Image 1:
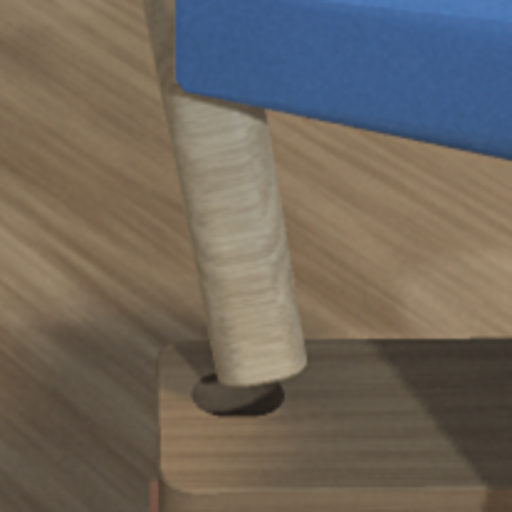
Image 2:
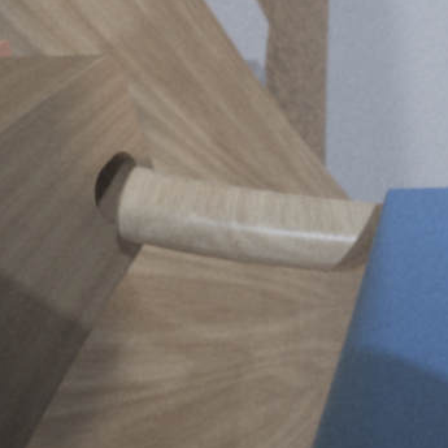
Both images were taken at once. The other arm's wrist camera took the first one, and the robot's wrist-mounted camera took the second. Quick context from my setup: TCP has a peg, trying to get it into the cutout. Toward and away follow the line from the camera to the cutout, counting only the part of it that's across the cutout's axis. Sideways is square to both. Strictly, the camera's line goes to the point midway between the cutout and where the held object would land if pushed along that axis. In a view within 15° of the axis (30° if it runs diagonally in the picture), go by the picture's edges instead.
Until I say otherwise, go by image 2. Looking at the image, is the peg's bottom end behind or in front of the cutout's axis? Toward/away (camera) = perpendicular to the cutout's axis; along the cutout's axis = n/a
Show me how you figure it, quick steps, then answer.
Image 2: tip at x=127, y=201, cutout at x=118, y=186
Image 1: tip at x=262, y=373, cutout at x=238, y=394
Let g be the gap along the axis, d the offset away from image 2's camera, and s the offset downward in image 2
s ≈ 2.3 mm
In image 2 it looks 1.5 mm out along the axis: 0.81 g + 0.59 d - 0.01 s = 1.5
In image 1 it looks 3.6 mm across the axis (right is positive): -0.82 d + 0.57 s = 3.6
Solving: g = 3.9 mm, d = -2.8 mm
Final answer: In front
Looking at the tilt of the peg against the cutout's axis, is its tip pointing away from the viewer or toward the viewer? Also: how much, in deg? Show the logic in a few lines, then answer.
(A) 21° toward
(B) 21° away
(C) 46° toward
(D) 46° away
If it were straight, the peg would be seen about 55° from end-on
It's seen about 76° from end-on
Its tail end leans 76 - 55 = 21° away from the viewer, so its tip points toward the viewer
Final answer: A
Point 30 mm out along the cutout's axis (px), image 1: x=245, y=221
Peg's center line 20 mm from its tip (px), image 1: x=238, y=242
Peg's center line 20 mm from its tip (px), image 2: x=246, y=224
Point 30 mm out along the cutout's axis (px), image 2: x=281, y=196
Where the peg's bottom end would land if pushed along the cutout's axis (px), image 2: x=108, y=198
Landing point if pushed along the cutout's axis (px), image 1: x=261, y=394
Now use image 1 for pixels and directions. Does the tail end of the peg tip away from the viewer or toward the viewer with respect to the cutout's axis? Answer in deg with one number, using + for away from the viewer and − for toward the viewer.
+18
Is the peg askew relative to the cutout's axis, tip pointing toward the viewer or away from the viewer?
Toward
